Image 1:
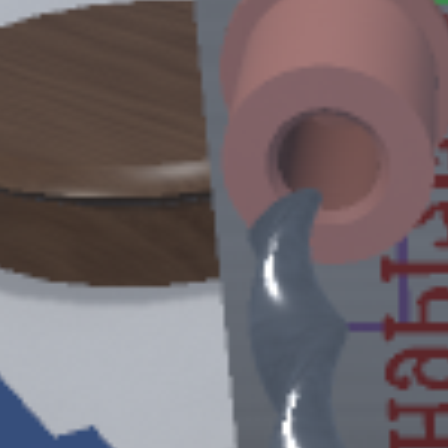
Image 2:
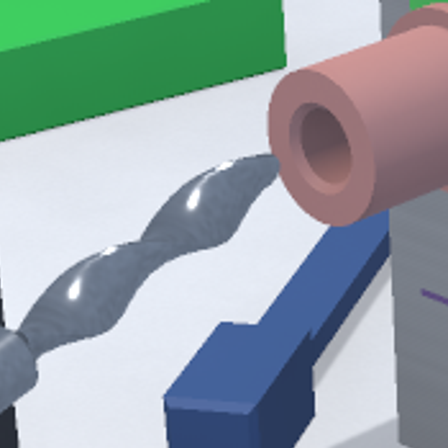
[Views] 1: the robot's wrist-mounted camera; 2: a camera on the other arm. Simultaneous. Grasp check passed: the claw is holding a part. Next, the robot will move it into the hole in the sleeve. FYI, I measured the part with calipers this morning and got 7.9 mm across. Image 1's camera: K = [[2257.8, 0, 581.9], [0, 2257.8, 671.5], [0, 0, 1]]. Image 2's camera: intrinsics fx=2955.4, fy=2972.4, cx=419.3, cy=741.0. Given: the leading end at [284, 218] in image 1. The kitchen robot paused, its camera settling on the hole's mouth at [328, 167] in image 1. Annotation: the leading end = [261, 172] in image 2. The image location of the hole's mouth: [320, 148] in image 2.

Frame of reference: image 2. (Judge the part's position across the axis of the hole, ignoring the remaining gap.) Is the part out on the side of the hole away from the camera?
Yes

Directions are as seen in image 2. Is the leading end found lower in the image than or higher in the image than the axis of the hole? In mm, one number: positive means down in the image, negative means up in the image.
+0.1

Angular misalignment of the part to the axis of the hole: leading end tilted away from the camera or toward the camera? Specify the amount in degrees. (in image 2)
Away, 2°

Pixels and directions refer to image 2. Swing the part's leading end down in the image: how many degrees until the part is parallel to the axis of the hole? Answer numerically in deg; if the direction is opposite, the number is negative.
+12

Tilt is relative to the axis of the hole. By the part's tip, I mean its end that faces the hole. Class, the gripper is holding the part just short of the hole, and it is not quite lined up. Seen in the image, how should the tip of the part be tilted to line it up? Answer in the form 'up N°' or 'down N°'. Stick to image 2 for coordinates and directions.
down 12°

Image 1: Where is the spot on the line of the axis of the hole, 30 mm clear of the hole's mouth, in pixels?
[305, 333]

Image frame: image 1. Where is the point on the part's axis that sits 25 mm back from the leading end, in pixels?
[309, 408]

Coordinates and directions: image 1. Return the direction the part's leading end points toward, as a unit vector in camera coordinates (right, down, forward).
[-0.16, -0.71, 0.68]

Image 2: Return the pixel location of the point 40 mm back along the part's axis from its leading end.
[21, 349]

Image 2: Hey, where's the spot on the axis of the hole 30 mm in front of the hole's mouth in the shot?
[113, 225]

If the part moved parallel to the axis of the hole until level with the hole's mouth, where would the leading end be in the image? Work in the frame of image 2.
[300, 157]

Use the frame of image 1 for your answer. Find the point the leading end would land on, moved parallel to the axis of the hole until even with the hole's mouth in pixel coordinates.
[289, 188]

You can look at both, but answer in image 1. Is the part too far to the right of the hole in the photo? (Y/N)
N
